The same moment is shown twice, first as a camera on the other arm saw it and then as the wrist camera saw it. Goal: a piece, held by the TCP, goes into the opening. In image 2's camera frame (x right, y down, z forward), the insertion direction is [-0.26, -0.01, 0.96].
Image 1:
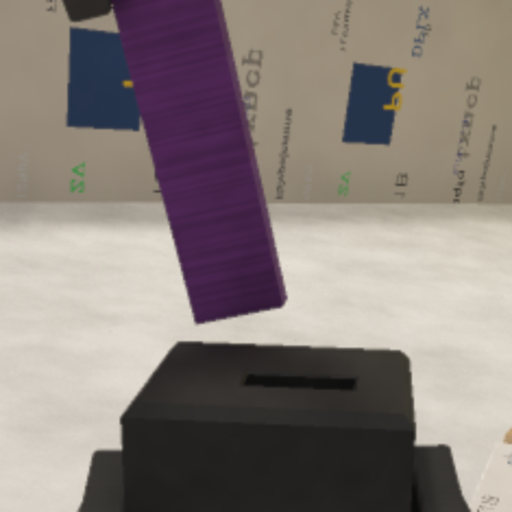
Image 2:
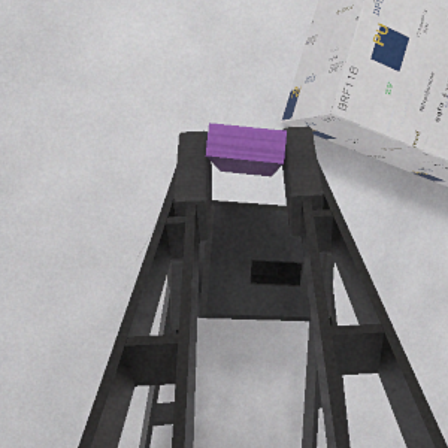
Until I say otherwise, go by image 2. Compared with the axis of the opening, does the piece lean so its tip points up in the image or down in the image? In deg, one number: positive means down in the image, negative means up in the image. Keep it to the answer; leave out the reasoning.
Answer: +1
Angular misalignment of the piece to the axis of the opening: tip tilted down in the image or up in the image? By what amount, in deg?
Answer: 1 degree down
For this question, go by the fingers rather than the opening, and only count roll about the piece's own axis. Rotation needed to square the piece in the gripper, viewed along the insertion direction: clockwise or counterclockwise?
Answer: Counterclockwise
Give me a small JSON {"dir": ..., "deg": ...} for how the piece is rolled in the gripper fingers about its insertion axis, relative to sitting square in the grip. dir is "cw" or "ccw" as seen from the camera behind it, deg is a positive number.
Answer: {"dir": "cw", "deg": 8}
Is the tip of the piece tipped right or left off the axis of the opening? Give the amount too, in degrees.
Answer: 14 degrees right
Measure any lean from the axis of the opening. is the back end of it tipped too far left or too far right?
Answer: left
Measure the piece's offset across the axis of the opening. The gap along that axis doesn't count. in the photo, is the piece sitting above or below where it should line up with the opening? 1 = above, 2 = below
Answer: 1
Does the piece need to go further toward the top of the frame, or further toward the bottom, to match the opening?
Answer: Further toward the bottom
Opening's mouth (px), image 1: (299, 380)
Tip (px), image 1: (241, 311)
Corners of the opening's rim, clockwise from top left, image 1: (248, 371), (355, 376), (354, 389), (242, 384)
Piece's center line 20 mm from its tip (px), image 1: (212, 191)
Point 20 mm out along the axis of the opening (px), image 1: (303, 235)
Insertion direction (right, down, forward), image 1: [-0.02, 0.91, 0.41]
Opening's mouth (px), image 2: (277, 273)
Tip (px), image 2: (247, 163)
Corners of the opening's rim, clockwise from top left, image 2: (253, 260), (302, 263), (300, 285), (251, 283)
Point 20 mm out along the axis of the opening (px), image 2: (297, 281)
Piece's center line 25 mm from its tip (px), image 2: (246, 158)
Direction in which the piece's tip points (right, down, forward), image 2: [-0.03, 0.01, 1.00]
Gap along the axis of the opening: 2.0 mm
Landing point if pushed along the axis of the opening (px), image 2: (245, 163)
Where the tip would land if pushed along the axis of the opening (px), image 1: (242, 323)
